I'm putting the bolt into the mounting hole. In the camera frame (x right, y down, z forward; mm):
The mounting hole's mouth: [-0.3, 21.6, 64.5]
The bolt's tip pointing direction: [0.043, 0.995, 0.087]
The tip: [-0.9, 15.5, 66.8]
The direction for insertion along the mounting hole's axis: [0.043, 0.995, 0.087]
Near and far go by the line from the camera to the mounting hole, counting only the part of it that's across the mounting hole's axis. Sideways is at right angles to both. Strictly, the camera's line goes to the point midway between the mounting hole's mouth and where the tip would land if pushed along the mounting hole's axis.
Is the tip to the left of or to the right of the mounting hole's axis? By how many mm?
0 mm

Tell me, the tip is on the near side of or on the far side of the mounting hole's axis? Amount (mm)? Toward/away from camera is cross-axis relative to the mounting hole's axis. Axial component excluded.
3 mm to the far side

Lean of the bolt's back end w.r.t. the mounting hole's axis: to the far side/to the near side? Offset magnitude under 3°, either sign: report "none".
none
